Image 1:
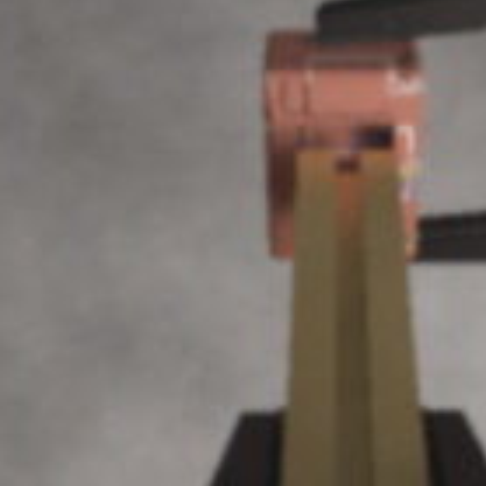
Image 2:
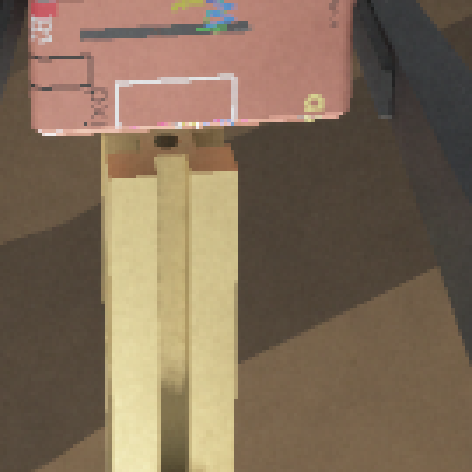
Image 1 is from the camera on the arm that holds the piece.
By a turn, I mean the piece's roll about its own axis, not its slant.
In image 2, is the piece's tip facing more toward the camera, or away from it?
Toward
